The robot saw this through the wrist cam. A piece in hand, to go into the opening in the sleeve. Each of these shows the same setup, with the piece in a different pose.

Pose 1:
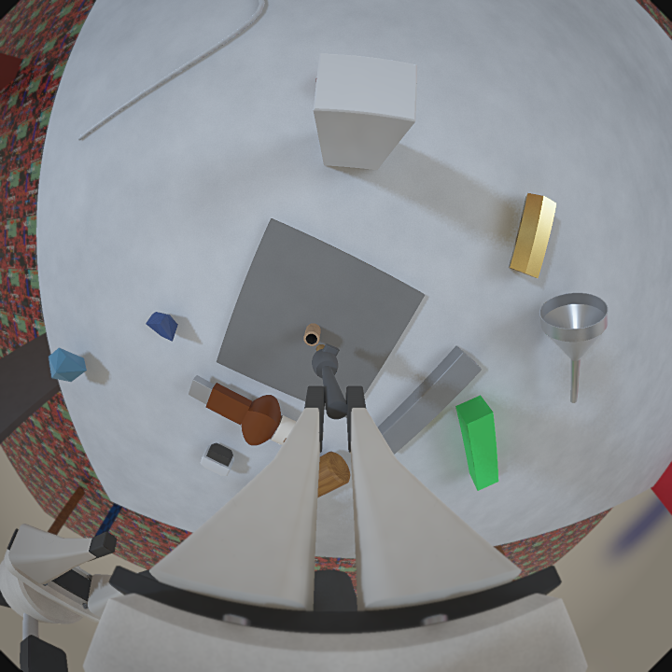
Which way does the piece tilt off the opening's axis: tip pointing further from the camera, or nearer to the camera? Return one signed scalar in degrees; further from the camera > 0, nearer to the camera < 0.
1.5
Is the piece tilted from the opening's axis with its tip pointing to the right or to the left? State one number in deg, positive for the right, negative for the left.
-8.6
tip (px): [320, 348]
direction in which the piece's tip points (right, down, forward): [-0.15, -0.36, 0.92]

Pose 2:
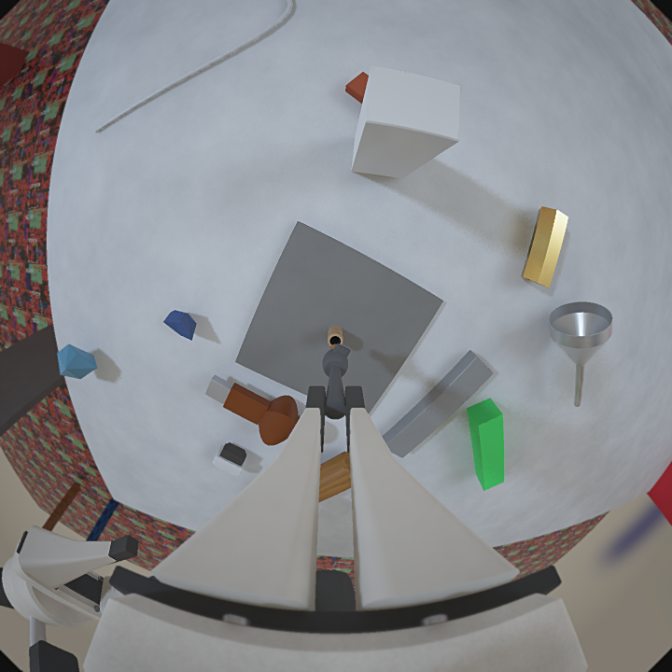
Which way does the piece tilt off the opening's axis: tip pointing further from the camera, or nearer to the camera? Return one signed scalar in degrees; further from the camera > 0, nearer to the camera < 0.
0.0
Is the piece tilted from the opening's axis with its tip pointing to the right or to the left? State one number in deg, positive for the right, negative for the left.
0.0
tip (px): [335, 348]
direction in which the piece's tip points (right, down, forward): [0.00, -0.36, 0.93]
